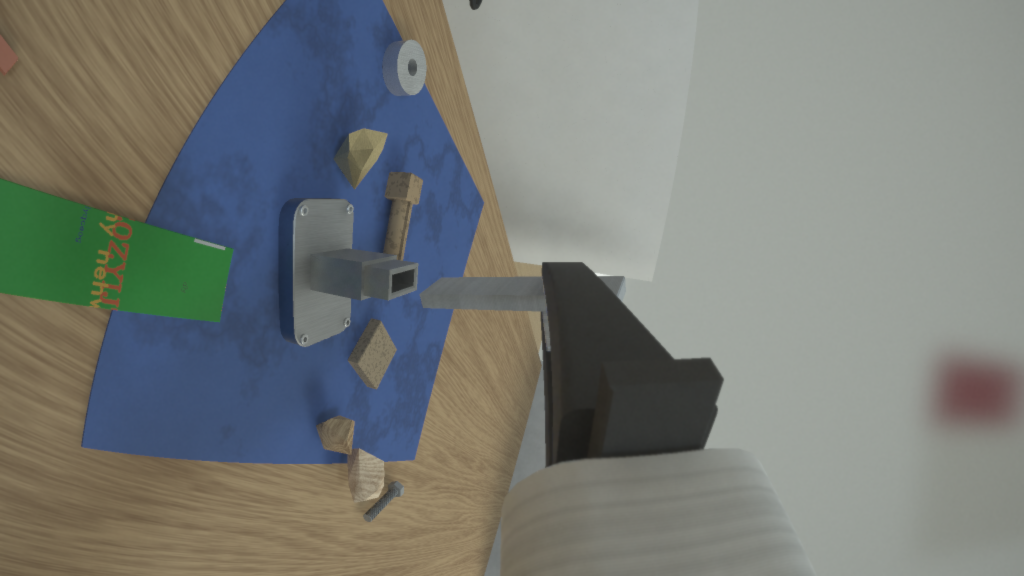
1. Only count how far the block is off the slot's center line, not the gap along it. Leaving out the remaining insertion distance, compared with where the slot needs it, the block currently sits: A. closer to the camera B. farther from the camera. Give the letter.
B
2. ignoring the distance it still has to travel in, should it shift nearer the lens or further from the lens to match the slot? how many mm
nearer the lens, 4.3 mm
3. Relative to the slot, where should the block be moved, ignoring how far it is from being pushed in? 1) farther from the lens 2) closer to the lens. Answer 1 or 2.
2
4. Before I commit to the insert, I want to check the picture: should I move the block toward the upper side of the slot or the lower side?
Move it toward the upper side in the picture.
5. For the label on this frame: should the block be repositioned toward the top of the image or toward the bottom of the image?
Top
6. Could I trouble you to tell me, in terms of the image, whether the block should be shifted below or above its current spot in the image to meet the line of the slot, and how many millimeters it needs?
Above, 3.2 mm
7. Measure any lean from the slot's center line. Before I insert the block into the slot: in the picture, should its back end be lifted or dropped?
Dropped
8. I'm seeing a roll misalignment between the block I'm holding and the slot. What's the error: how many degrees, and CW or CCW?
14° CCW
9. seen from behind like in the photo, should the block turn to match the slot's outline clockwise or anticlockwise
clockwise
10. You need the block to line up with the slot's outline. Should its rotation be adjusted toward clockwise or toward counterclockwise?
It should be adjusted toward clockwise.
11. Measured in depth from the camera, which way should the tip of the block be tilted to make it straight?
Toward the camera
